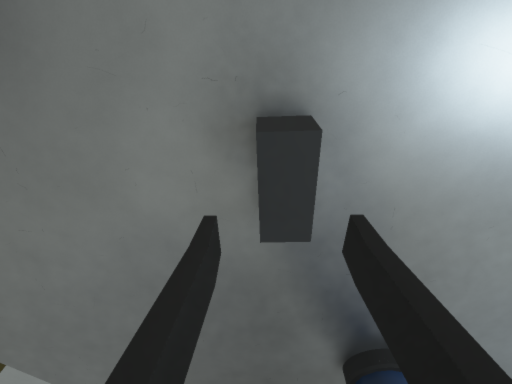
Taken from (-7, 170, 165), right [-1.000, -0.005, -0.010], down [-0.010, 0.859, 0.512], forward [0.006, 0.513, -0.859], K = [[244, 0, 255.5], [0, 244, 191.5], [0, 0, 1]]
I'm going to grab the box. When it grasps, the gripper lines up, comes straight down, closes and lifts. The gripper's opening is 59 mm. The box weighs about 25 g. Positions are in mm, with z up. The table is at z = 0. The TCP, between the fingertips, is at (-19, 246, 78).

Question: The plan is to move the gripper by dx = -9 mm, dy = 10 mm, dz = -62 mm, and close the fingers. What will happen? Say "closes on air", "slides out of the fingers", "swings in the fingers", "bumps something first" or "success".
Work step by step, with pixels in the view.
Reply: Open fingertips: (245, 188) and (329, 187)
Their height above the table: 16 mm
Way in: clear.
The fingers overlap it by 18 mm from their tips.
Width at the pads: 35 mm
Once gripped, the pads press on it head-on.
Weight: about 25 g
Center of mass: (284, 181), 5 mm horizontally from the middle of where it's gripped
The pads can hold that.
Answer: success
